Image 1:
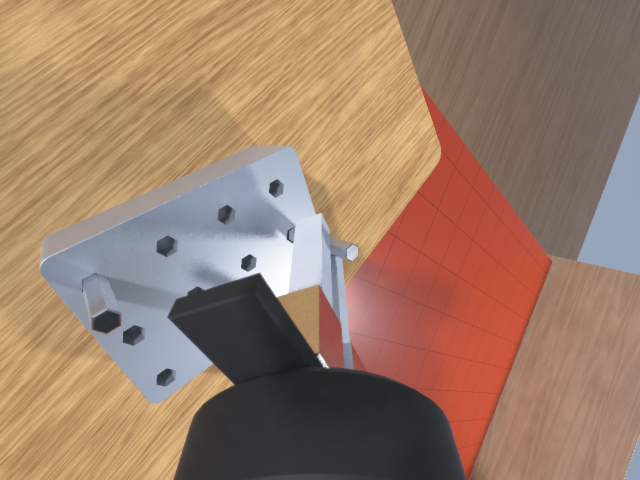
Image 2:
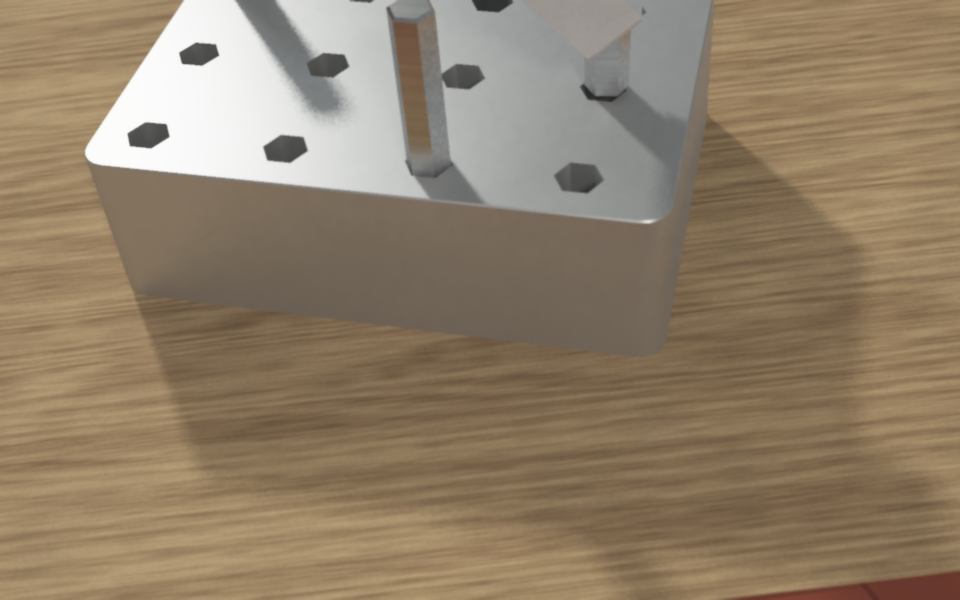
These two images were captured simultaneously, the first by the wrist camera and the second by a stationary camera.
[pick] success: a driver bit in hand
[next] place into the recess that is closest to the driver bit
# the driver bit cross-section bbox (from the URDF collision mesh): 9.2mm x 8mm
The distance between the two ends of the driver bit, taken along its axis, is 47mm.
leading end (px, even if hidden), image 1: [294, 234]
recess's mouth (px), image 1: [293, 235]
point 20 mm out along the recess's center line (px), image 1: [314, 243]
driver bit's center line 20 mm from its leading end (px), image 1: [316, 241]
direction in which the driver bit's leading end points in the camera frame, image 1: [-0.62, -0.19, 0.76]
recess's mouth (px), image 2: [603, 88]
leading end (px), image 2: [606, 87]
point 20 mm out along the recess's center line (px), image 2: [603, 6]
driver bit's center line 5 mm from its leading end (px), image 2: [607, 66]
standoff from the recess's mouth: 0.03 cm
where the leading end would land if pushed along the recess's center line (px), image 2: [606, 88]
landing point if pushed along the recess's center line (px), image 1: [294, 234]

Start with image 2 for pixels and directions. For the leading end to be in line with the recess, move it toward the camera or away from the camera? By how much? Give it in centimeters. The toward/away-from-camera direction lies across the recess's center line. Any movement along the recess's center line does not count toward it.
toward, 0.01 cm

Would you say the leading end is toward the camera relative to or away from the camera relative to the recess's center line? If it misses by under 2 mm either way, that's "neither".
neither

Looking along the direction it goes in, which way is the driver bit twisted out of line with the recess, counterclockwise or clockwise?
It's twisted 8.8° counterclockwise out of line.

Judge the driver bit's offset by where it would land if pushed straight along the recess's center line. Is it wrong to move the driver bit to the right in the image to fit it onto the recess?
Yes

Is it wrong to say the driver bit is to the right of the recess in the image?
No

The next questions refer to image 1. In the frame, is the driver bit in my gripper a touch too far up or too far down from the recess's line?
up

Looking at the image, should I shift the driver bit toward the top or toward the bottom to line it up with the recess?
Shift it toward the bottom of the image.

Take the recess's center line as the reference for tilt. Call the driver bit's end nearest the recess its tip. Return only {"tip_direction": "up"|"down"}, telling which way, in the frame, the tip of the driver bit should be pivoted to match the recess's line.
{"tip_direction": "up"}

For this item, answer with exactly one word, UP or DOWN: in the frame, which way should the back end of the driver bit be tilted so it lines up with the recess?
DOWN
